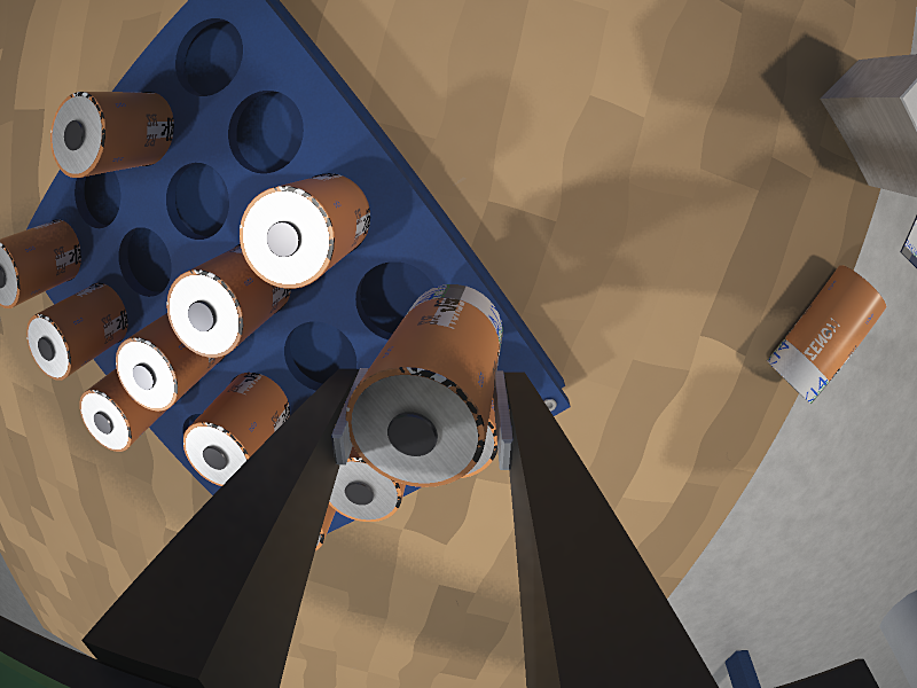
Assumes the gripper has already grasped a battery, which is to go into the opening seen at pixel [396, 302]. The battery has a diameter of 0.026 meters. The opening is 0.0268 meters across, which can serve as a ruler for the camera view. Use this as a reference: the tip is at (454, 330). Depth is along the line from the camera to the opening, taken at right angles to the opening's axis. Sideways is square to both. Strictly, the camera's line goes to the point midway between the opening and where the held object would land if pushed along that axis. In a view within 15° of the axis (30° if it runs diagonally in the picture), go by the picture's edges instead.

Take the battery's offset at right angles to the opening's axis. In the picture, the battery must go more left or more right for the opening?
More left
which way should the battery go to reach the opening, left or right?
left
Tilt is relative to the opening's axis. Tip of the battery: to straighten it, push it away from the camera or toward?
Away
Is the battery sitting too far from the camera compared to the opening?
No
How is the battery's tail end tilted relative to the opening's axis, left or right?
Left
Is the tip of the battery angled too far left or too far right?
Too far right
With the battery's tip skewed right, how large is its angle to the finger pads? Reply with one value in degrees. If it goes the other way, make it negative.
7
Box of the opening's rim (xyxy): [355, 261, 438, 341]
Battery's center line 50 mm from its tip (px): (413, 432)
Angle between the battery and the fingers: 7 deg
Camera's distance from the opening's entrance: 15.8 cm
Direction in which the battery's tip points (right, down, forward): [0.14, -0.39, 0.91]
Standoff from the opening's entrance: 23.2 mm
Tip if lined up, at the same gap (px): (380, 329)
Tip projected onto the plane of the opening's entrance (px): (460, 302)
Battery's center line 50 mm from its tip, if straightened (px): (432, 433)
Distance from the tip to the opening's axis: 20.4 mm
